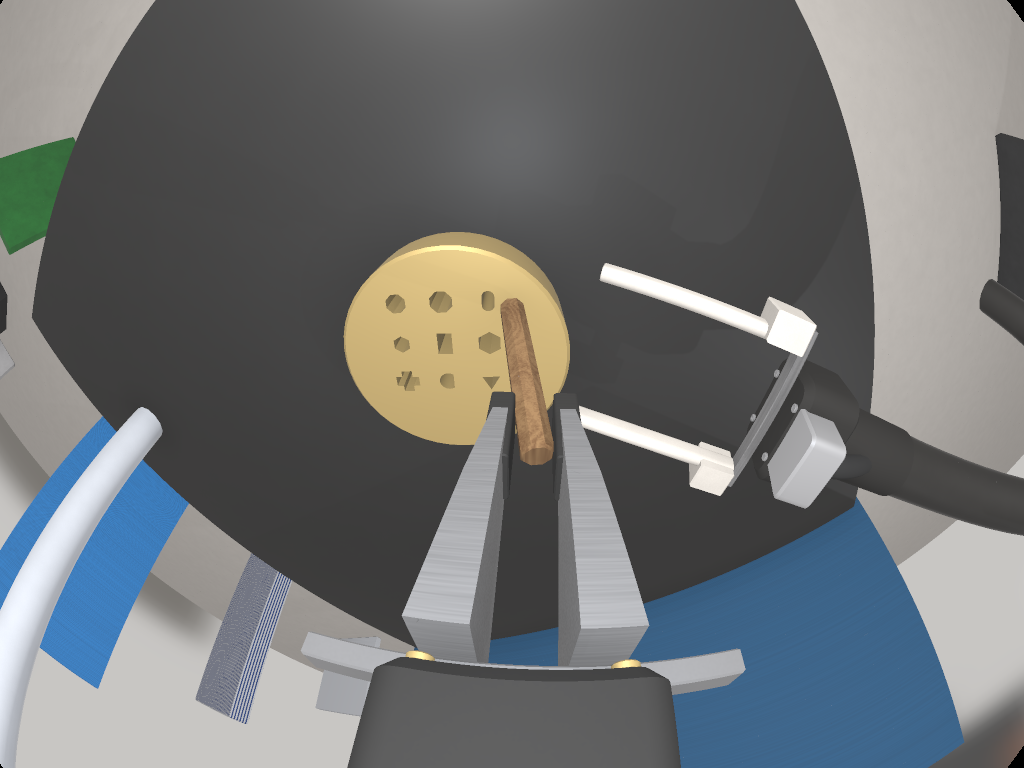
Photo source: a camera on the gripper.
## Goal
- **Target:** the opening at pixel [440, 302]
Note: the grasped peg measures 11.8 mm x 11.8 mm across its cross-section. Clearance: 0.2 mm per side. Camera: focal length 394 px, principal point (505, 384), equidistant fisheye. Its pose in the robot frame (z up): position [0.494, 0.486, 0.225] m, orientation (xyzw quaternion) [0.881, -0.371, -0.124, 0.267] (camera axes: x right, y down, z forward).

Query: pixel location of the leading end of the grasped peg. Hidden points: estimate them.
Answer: (511, 307)

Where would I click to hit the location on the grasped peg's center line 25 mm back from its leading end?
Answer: (516, 336)

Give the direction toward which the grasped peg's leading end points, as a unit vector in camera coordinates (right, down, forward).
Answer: [-0.08, -0.69, 0.72]

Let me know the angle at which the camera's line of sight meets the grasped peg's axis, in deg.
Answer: 33.2°

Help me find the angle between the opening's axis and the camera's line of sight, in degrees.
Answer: 24.5°

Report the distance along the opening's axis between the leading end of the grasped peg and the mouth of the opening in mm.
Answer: 3.8 mm

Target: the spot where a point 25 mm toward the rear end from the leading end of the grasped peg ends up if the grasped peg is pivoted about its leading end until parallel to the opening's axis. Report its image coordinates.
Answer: (511, 328)

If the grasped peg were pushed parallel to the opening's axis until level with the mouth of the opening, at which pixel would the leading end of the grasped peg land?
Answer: (511, 304)

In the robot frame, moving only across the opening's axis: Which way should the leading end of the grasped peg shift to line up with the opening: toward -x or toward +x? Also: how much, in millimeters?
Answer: -x, 25.1 mm

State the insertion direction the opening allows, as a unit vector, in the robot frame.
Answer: [0.00, 0.00, -1.00]

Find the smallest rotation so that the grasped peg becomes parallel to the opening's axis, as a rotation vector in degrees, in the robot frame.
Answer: [-11, 3, 0]

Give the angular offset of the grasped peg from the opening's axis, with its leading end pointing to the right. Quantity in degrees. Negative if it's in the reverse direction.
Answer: -8.0

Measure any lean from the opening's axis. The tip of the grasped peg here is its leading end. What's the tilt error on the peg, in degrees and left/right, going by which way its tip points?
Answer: 8.0° left

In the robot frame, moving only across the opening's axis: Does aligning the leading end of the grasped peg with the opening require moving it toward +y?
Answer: yes

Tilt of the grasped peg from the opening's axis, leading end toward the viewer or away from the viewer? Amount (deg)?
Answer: toward, 8.0°
